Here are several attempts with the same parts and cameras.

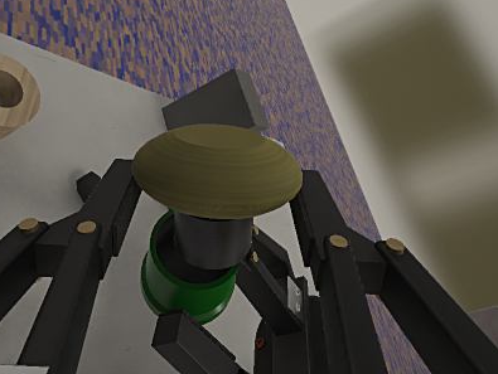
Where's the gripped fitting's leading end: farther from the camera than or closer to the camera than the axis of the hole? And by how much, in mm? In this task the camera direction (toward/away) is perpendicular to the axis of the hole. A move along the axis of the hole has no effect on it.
Closer, 1.3 mm
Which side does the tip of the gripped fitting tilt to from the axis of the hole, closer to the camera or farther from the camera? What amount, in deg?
Closer, 14 deg
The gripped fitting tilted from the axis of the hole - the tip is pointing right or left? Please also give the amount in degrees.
Right, 11 deg
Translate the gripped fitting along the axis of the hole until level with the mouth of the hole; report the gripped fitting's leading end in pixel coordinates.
(209, 250)

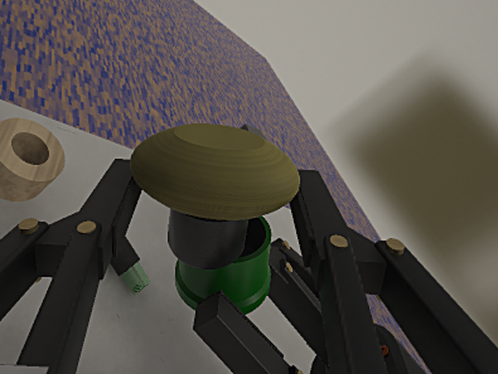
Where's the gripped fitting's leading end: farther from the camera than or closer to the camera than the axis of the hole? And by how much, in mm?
Closer, 8.3 mm
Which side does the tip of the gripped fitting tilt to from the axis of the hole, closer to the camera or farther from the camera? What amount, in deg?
0 deg
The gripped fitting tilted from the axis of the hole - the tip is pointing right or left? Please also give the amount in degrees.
Left, 3 deg
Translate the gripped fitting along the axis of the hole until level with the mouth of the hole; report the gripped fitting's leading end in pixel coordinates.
(205, 243)

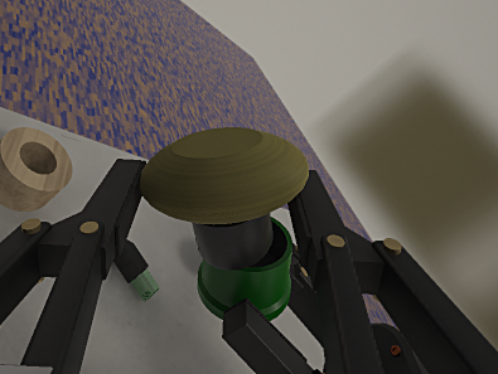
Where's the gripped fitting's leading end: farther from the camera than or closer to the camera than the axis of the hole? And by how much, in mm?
Closer, 8.7 mm
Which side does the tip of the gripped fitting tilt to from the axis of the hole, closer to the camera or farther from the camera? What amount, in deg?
Farther, 6 deg
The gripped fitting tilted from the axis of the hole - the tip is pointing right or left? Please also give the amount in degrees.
Right, 12 deg
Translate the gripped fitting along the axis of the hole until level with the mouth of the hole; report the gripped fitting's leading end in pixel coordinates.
(234, 252)

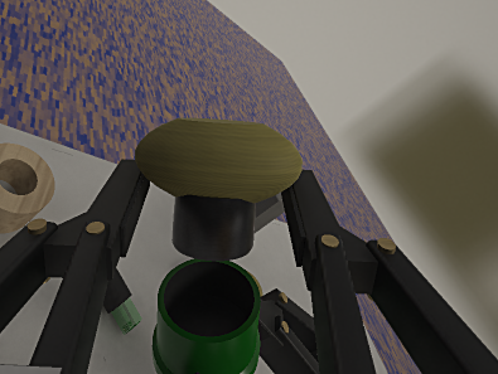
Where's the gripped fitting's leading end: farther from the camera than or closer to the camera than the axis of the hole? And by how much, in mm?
Farther, 6.1 mm
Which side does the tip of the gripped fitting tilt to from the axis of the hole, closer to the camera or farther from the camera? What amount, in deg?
Closer, 20 deg
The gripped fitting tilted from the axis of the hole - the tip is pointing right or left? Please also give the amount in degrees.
0 deg
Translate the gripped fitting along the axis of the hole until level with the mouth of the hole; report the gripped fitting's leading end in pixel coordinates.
(210, 280)
